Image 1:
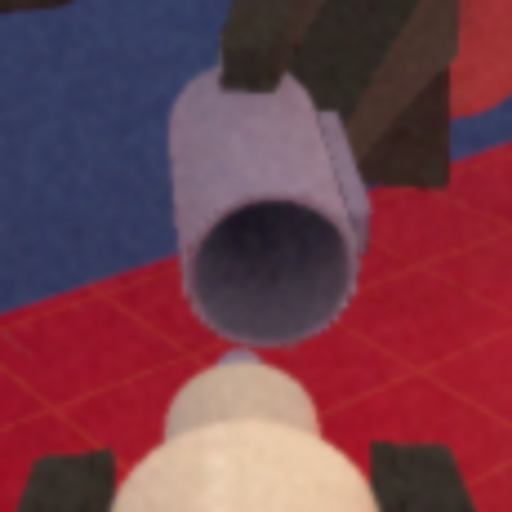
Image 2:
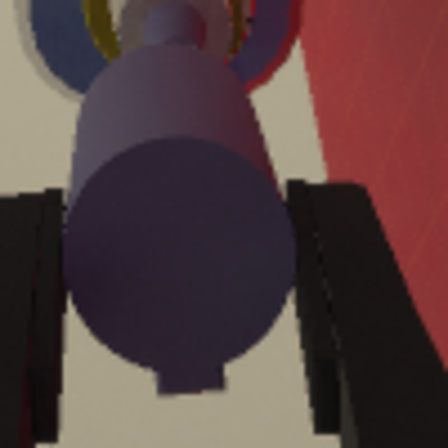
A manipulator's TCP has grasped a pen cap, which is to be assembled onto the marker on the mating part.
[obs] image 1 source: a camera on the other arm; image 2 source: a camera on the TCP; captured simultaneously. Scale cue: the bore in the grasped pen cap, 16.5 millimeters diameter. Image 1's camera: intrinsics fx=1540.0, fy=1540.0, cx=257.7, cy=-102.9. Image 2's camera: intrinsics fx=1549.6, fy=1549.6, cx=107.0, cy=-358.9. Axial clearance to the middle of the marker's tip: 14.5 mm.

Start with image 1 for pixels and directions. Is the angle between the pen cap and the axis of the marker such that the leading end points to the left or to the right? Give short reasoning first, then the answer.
Leading end at (271, 271)
30 mm back along its center line: (245, 145)
If it were straight, that would be at (263, 147)
The difference has a component of 17.6 px to the left
At about 8.14 px/mm, that's 17.6 / 8.14 = 2.2 mm
Its tail end leans asin(2.2 / 30) = 4° that way, so its leading end points to the right
Answer: Right

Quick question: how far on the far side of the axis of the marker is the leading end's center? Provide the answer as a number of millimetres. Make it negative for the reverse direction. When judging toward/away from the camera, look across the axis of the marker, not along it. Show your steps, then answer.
Image 1: leading end at (271, 271), marker at (240, 369)
Image 2: leading end at (167, 134), marker at (179, 56)
Let g be the gap along the axis, d the offset away from image 1's camera, and s the offset to the right in image 1
s ≈ 3.6 mm
In image 1 it looks 9.7 mm out along the axis: 0.54 g - 0.84 d + 0.02 s = 9.7
In image 2 it looks -2.6 mm across the axis (right is positive): 0.99 d - 0.12 s = -2.6
Solving: g = 14.4 mm, d = -2.2 mm
Answer: -2.2

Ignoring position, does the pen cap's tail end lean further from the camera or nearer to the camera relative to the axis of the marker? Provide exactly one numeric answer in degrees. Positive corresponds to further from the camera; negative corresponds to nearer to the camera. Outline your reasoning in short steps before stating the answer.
Leading end at (271, 271)
30 mm back along its center line: (245, 145)
If it were straight, that would be at (263, 147)
The difference has a component of 3.2 px nearer to the camera
At about 7.47 px/mm, that's 3.2 / 7.47 = 0.4 mm
Its tail end leans asin(0.4 / 30) = 1° that way, so its leading end points further from the camera
Answer: -1
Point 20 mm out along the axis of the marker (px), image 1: (237, 264)
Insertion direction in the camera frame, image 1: [0.03, 0.27, -0.96]
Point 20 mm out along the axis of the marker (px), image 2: (189, 117)
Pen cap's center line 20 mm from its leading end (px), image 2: (173, 197)
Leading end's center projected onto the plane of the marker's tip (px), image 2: (161, 89)
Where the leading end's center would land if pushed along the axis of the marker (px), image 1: (276, 348)

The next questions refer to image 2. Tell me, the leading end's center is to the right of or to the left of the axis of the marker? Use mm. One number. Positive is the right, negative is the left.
-2.5

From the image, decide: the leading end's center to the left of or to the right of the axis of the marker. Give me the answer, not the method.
Left
